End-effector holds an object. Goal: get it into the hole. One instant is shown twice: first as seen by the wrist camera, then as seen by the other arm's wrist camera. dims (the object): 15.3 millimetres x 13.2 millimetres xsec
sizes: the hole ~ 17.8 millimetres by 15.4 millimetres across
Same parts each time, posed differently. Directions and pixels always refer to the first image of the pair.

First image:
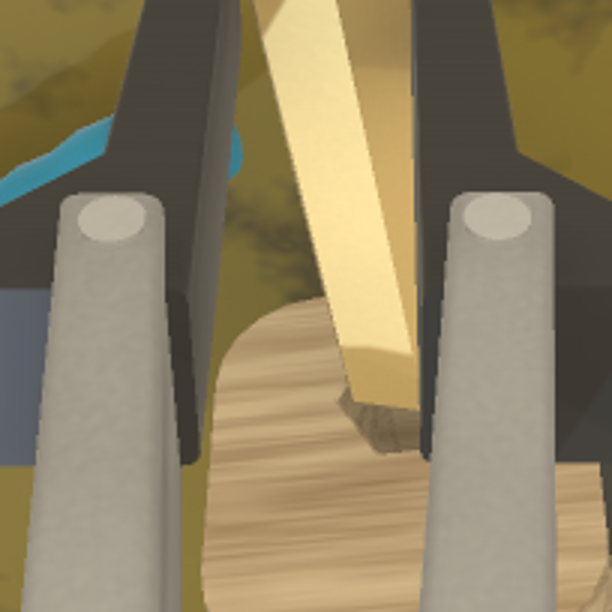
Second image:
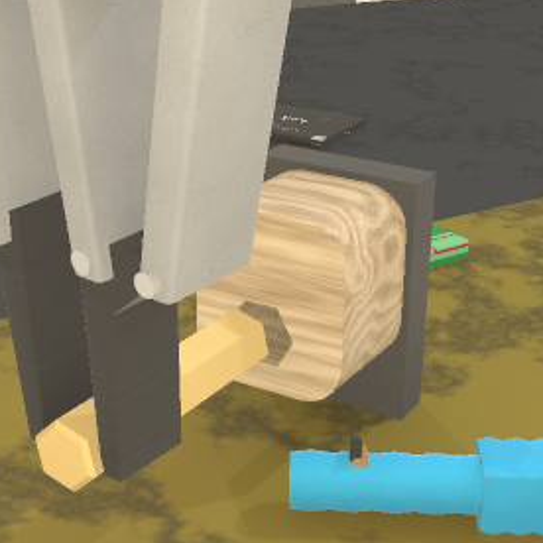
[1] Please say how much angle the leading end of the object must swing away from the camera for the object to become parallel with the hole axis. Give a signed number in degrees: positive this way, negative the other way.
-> -1
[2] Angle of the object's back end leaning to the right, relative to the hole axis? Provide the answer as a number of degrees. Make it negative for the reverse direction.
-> -1
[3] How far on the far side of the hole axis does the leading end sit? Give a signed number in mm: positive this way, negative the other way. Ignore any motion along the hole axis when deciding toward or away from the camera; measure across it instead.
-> -2
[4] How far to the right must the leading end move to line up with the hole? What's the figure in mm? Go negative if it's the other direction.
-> 1
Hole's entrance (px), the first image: [418, 389]

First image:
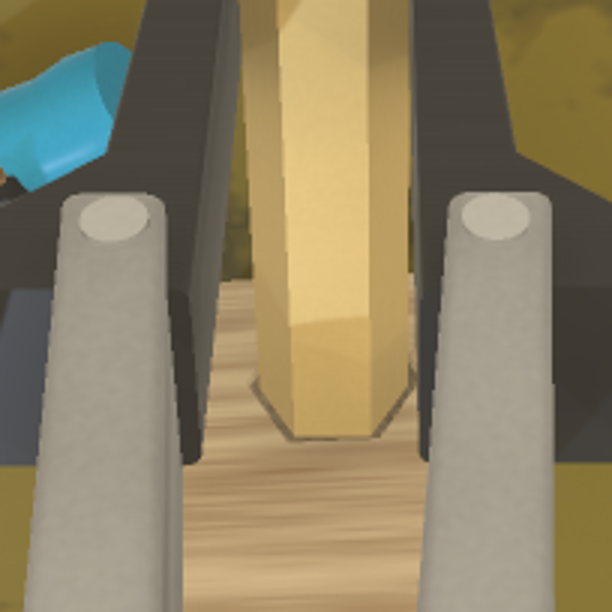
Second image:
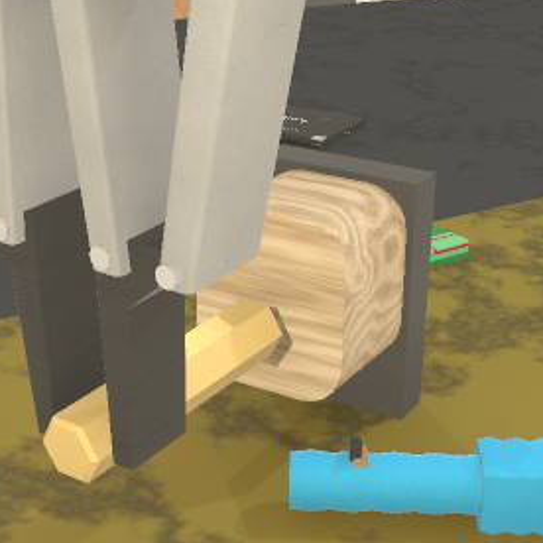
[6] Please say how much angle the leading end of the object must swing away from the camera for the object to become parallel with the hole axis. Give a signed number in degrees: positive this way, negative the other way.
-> 2
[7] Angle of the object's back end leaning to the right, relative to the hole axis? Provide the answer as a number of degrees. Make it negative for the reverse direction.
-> 4
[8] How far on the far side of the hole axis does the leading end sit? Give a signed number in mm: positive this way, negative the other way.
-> -3
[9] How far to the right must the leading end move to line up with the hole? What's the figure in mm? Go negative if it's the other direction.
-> 0
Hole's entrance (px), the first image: [335, 378]
